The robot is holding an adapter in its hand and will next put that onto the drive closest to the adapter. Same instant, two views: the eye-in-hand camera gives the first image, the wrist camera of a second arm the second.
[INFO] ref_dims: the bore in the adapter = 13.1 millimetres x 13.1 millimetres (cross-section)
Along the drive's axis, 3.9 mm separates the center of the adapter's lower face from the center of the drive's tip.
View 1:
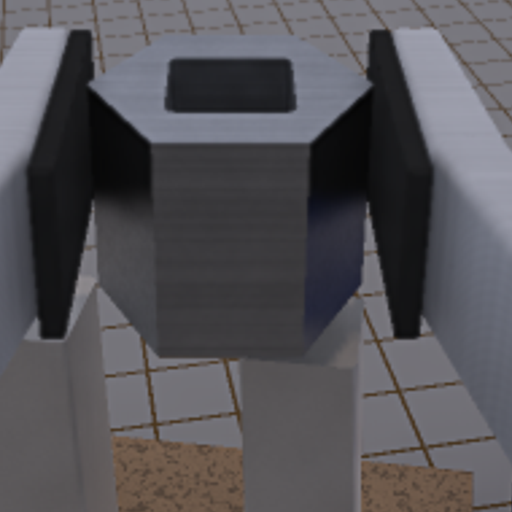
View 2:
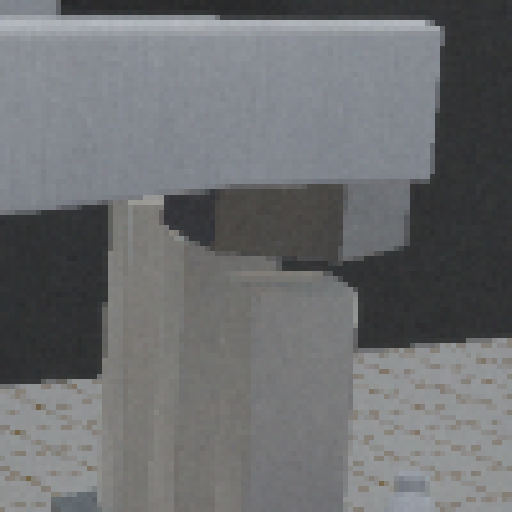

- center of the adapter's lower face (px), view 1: [230, 286]
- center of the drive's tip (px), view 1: [303, 327]
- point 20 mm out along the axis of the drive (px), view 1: [301, 169]
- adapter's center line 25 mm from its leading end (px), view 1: [230, 83]
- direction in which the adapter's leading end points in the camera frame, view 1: [-0.01, 0.90, 0.43]
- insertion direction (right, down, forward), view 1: [0.03, 0.90, 0.43]
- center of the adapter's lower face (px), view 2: [282, 237]
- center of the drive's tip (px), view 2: [292, 282]
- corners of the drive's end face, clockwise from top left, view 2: [225, 272], [328, 272], [361, 293], [254, 293]
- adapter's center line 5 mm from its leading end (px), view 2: [285, 196]
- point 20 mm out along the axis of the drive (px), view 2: [301, 112]
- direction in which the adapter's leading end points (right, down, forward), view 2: [-0.06, 0.99, 0.13]
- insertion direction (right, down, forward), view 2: [-0.05, 0.99, 0.10]
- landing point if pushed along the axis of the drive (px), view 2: [281, 269]
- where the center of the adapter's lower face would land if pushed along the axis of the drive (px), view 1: [231, 315]

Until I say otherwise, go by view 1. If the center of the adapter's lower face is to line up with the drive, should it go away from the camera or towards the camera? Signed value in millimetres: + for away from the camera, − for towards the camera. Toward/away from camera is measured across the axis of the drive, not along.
-2

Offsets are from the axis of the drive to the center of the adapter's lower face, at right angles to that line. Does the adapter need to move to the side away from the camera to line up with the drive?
No

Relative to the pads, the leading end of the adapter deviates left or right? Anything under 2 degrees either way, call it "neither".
neither

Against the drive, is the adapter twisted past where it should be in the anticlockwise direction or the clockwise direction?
anticlockwise

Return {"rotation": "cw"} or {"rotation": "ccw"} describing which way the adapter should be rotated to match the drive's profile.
{"rotation": "cw"}

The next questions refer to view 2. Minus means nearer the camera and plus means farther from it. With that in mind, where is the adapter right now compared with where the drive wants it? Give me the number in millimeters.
+8 mm

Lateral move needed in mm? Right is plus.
1 mm

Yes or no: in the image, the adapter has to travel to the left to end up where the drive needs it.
No
